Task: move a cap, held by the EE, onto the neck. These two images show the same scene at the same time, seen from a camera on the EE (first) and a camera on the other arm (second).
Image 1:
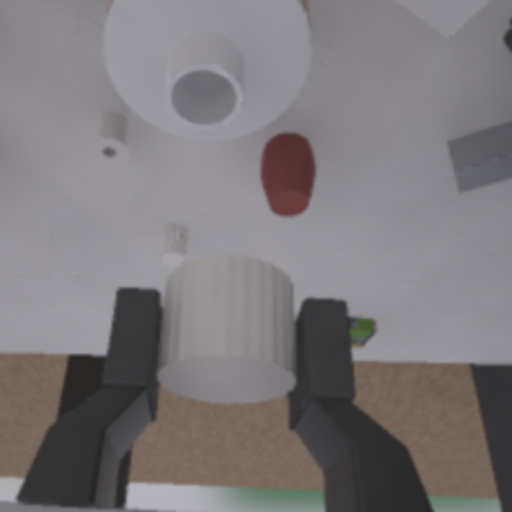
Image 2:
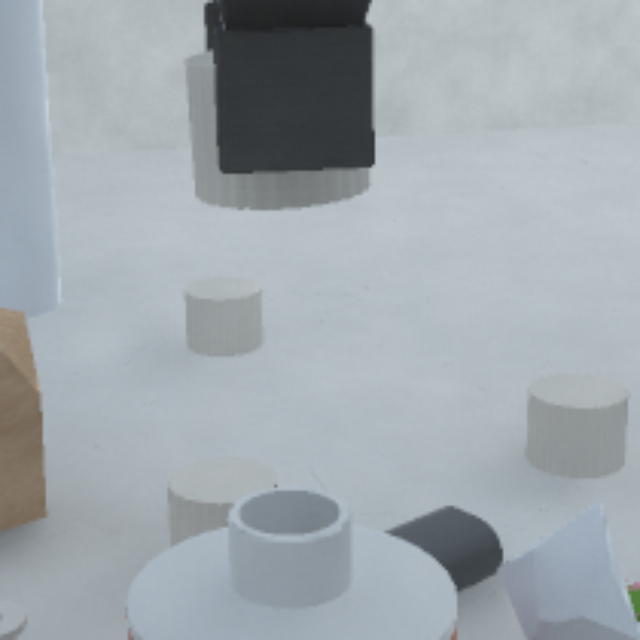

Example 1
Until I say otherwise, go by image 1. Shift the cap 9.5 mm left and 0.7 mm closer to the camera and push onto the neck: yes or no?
No. Tilt the cap's tail end 2° closer to the camera, pivoting on its leading end. Then make that move, and push it straight on.
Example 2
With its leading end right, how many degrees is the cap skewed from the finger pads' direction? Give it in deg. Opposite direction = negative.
0
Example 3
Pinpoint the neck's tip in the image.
[203, 99]
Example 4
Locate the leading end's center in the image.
[229, 289]
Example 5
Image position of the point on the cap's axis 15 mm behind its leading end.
[227, 346]
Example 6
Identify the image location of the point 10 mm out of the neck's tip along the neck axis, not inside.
[202, 121]
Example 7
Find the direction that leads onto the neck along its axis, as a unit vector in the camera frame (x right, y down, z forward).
[0.05, -0.87, 0.50]
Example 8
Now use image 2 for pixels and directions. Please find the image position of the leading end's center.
[282, 188]
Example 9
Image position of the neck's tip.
[289, 511]
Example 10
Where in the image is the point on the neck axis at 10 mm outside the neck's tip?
[288, 465]
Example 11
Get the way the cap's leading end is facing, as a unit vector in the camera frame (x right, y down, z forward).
[0.07, 0.95, 0.30]
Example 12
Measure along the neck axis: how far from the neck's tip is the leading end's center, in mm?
67.2 mm
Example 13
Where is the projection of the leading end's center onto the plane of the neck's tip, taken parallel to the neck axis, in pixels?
[290, 534]
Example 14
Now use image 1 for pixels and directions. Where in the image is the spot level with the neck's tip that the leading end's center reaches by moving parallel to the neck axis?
[234, 102]
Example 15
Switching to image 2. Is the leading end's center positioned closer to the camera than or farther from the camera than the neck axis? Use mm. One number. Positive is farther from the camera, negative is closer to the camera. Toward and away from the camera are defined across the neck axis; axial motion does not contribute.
-9.5
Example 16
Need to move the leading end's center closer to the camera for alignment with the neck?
no
